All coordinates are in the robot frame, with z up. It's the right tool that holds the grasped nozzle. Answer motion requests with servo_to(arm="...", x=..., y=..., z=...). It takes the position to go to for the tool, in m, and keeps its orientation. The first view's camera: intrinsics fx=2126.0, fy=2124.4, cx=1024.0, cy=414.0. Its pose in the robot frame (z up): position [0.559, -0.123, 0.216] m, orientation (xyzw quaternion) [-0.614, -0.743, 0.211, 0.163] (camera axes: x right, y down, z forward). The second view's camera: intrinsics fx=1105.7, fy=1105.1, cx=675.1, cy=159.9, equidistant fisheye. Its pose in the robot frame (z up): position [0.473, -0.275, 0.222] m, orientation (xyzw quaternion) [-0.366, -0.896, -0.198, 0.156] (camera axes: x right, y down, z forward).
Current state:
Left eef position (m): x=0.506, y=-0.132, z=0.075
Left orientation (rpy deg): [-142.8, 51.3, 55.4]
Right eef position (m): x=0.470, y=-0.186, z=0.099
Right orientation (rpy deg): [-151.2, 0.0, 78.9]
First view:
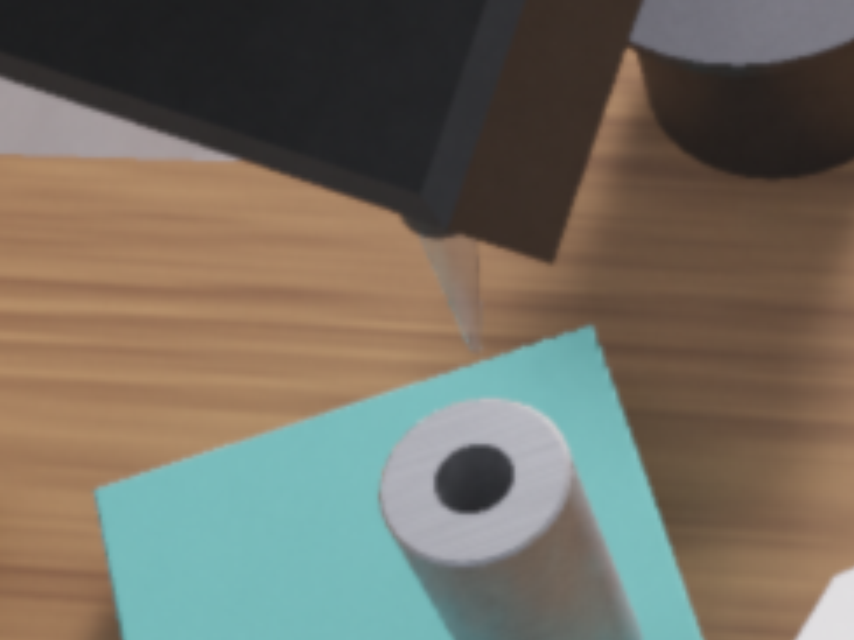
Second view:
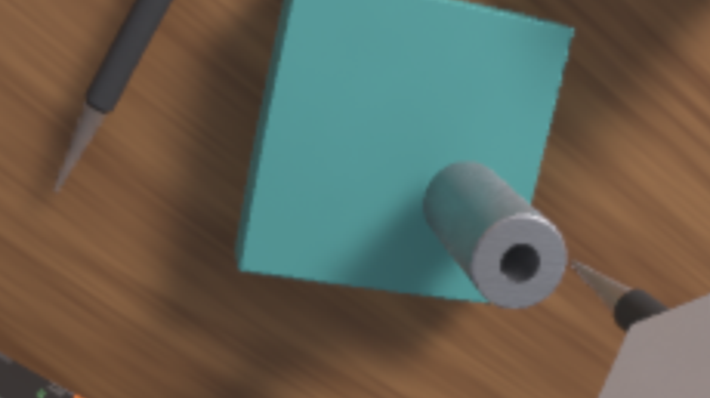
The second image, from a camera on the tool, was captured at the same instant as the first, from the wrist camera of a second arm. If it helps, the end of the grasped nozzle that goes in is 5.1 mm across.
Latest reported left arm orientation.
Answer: [-142.8, 51.3, 55.4]

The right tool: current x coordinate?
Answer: 0.470 m

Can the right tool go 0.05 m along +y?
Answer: servo_to(arm="right", x=0.470, y=-0.136, z=0.099)
